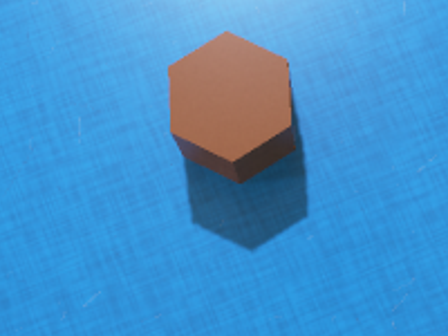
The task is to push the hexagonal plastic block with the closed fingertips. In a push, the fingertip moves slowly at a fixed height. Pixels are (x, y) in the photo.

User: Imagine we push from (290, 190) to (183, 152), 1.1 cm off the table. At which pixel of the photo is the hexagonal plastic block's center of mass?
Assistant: (233, 109)

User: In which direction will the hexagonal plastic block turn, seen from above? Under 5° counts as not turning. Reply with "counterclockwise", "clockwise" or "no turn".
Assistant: clockwise
